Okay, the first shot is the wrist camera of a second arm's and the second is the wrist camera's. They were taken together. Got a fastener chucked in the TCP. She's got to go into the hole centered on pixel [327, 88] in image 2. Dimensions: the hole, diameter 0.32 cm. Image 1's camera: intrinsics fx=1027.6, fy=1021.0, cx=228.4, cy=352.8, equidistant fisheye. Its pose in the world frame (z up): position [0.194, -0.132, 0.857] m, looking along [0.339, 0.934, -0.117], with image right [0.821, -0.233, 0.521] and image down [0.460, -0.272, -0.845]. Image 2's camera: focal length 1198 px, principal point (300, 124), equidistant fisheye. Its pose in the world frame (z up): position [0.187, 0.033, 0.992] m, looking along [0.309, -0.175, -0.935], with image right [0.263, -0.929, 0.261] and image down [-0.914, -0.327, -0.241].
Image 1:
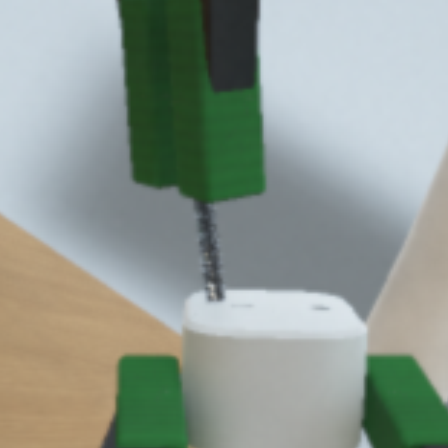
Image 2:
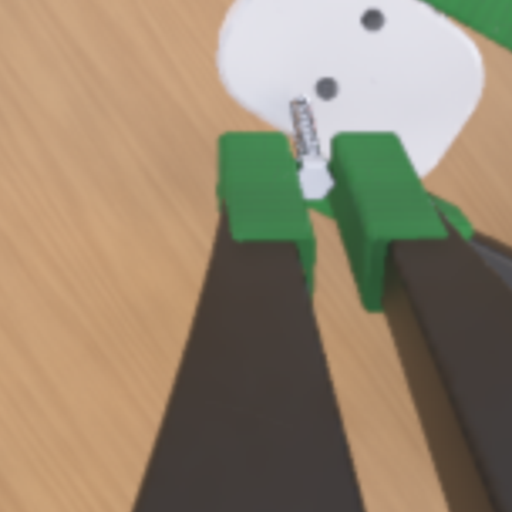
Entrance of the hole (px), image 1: (242, 305)
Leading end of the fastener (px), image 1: (216, 300)
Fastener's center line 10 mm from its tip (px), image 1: (207, 232)
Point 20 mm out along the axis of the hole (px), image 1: (247, 163)
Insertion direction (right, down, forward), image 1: [-0.03, 0.98, 0.21]
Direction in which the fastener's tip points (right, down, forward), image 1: [0.12, 0.93, 0.34]
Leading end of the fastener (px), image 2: (300, 104)
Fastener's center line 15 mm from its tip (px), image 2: (308, 154)
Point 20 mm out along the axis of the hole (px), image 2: (337, 122)
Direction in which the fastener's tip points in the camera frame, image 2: [-0.07, -0.42, 0.91]
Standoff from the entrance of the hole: 0.4 mm
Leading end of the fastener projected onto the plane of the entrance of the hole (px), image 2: (300, 104)
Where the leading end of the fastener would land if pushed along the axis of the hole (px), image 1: (216, 303)

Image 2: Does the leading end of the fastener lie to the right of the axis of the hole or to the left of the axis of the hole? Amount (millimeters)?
3.5 mm left

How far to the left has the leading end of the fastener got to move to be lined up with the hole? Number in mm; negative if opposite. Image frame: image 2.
-3.5

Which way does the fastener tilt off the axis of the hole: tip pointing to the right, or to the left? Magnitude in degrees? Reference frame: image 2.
2° left

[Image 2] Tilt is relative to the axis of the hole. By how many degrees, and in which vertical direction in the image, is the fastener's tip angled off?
12° up

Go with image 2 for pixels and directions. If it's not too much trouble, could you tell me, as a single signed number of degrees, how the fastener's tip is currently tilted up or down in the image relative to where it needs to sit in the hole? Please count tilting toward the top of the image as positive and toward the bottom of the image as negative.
+12°

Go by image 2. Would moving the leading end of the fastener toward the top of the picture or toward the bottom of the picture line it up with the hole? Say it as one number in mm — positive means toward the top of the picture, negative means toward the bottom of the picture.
+2.1

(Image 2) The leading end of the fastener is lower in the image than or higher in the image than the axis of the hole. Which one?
Lower
